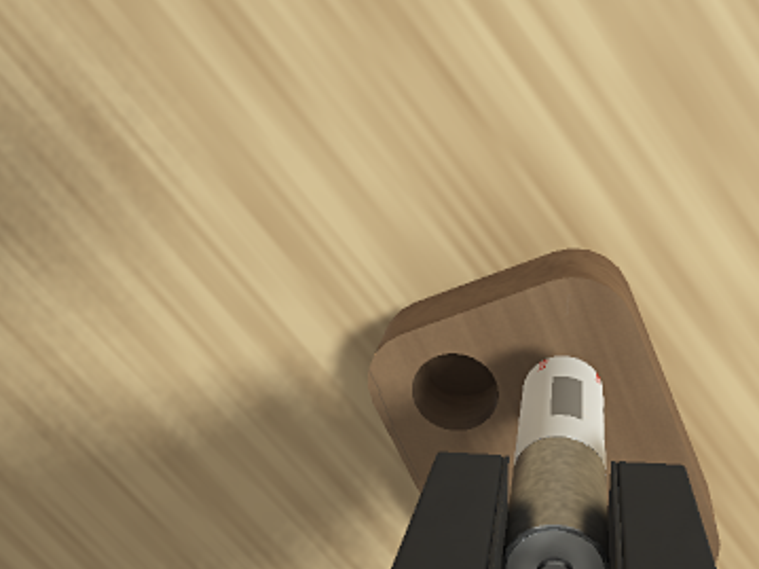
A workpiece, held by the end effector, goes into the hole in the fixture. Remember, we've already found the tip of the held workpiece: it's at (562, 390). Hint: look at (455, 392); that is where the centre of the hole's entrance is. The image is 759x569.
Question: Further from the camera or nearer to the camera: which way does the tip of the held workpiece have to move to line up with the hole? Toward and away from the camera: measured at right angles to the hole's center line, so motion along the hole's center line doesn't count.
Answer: further
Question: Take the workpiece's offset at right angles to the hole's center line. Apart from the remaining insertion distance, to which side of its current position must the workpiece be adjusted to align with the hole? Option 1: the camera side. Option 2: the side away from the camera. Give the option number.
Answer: 2
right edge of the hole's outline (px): (498, 399)
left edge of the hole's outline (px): (412, 385)
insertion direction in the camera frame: [0.08, -0.38, 0.92]
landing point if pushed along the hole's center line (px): (563, 365)
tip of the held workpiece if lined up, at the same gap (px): (448, 419)
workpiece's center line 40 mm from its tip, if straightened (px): (557, 525)
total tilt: 0°
